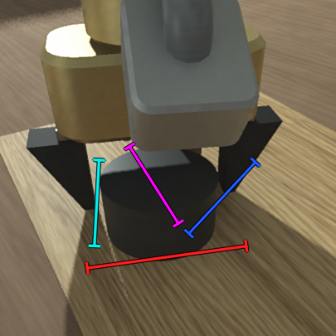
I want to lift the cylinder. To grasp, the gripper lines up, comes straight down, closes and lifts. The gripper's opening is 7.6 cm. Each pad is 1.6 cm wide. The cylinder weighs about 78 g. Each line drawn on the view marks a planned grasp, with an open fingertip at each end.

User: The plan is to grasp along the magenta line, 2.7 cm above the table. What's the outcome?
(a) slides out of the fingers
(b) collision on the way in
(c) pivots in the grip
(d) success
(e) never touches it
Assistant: d
